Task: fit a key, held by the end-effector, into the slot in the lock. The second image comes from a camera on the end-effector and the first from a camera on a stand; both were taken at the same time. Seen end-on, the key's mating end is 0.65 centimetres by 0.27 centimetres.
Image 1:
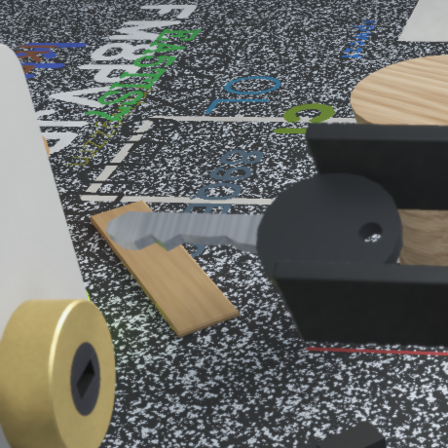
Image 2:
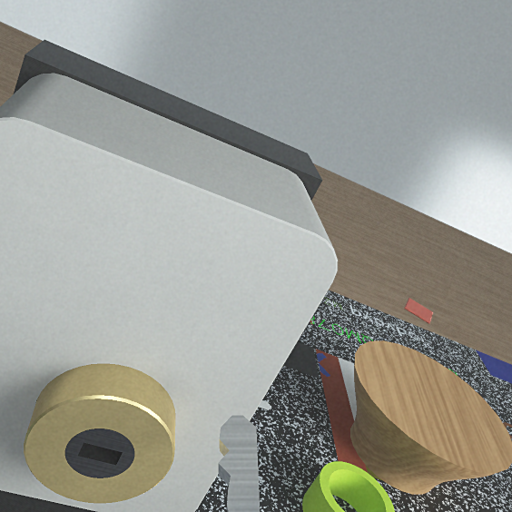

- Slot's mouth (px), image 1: (85, 378)
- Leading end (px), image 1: (109, 230)
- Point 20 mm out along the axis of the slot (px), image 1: (201, 377)
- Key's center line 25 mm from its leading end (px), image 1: (248, 234)
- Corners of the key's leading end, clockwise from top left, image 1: (108, 221), (114, 230), (111, 239), (105, 230)
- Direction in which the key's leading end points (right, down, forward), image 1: [-0.99, -0.03, 0.13]
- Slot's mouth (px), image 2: (100, 453)
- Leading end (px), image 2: (237, 421)
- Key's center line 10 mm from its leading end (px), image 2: (237, 464)
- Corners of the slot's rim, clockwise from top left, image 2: (83, 442), (122, 452), (116, 465), (77, 455)
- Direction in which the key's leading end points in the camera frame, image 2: [-0.02, -0.44, 0.90]
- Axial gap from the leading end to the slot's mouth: 1.9 mm
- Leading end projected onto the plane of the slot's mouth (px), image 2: (236, 413)
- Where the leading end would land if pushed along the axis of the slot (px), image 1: (98, 230)
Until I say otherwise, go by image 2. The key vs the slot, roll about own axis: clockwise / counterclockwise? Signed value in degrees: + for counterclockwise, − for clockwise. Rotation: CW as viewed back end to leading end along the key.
25
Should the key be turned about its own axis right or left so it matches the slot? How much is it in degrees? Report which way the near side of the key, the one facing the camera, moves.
Right, 25°
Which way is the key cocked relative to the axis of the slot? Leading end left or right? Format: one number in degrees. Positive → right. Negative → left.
5
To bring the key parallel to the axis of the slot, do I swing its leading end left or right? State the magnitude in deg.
Left, 5°
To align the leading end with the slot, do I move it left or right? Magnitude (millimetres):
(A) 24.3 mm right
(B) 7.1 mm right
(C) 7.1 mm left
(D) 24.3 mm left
D
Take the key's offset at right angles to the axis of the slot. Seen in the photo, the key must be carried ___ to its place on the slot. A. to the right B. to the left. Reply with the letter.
B
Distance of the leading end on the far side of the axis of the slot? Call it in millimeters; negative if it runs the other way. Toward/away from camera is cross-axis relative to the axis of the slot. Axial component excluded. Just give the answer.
-9.7
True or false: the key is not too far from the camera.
True
